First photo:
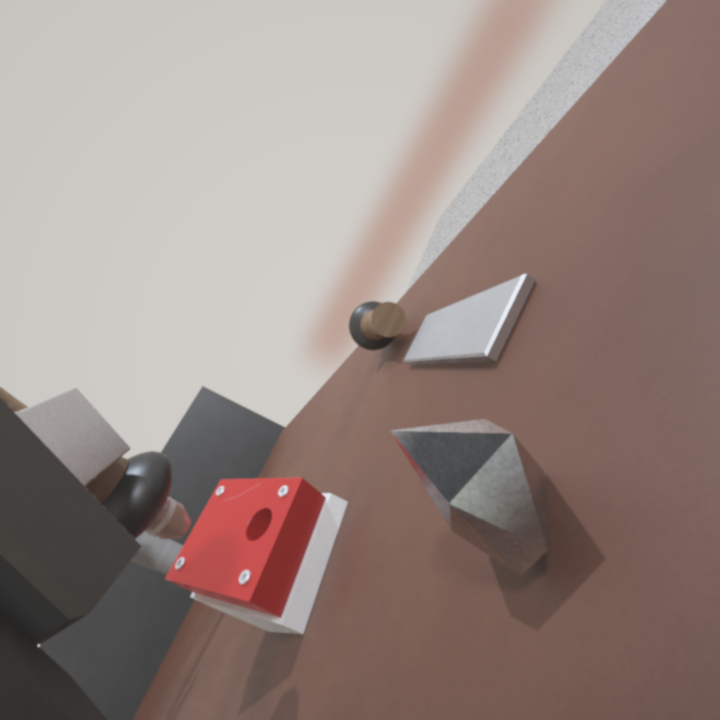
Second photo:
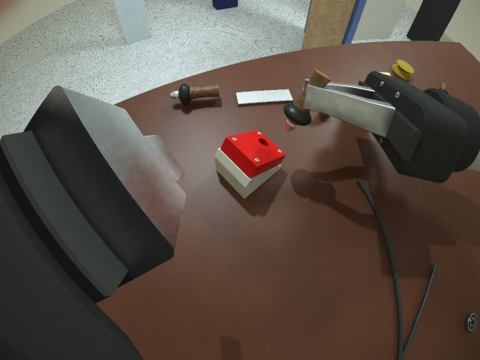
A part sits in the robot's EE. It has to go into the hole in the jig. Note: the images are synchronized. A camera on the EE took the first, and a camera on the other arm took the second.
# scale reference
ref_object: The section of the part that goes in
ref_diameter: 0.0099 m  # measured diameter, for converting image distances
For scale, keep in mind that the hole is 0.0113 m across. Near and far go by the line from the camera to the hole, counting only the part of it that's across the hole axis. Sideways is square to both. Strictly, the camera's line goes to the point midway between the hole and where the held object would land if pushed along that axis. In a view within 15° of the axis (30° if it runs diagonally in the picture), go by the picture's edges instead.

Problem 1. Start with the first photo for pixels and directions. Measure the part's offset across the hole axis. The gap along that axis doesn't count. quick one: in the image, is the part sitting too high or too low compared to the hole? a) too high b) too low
b
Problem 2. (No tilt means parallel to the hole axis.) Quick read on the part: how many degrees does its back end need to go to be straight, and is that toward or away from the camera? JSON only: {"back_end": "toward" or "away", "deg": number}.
{"back_end": "toward", "deg": 2.1}
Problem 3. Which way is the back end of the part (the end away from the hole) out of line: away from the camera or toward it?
Away from the camera
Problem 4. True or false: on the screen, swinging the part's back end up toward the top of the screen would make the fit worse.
False
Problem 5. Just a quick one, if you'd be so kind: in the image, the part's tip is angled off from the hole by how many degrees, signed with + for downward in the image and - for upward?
-2.0°
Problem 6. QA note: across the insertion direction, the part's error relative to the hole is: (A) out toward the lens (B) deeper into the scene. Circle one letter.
A
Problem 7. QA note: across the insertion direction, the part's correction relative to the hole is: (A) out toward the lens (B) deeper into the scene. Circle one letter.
B
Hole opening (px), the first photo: [258, 523]
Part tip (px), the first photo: [183, 528]
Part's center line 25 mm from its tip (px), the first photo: [103, 485]
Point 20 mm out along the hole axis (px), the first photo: [214, 494]
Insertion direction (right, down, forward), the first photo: [0.55, 0.67, 0.50]
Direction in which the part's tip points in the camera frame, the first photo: [0.60, 0.64, 0.49]
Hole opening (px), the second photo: [263, 142]
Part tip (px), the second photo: [287, 129]
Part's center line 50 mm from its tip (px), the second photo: [317, 83]
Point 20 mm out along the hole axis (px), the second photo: [273, 125]
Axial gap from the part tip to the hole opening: 24.4 mm
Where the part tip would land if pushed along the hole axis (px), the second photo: [274, 150]
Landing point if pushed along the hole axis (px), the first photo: [244, 564]
